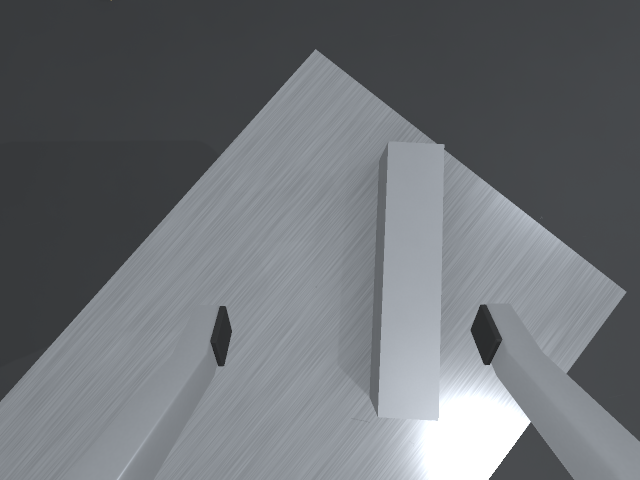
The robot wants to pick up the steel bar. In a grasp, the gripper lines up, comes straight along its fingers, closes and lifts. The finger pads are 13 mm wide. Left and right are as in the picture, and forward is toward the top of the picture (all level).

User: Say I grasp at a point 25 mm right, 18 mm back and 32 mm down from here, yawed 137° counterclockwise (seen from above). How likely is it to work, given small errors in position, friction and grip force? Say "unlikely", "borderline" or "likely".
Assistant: unlikely
